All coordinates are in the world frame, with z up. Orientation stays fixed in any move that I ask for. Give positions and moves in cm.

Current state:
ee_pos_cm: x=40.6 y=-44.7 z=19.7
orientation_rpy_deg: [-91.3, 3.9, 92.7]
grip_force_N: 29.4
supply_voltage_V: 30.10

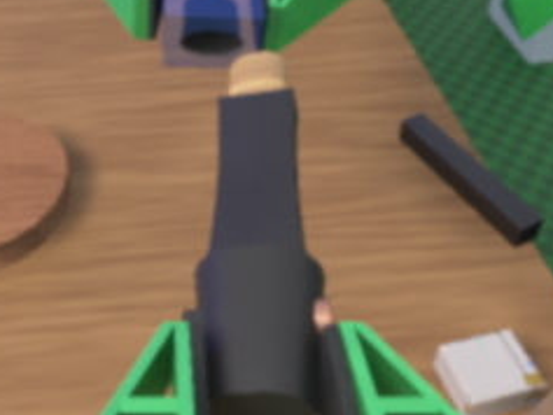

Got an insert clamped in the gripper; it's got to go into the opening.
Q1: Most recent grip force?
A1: 29.4 N

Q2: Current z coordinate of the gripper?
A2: 19.7 cm
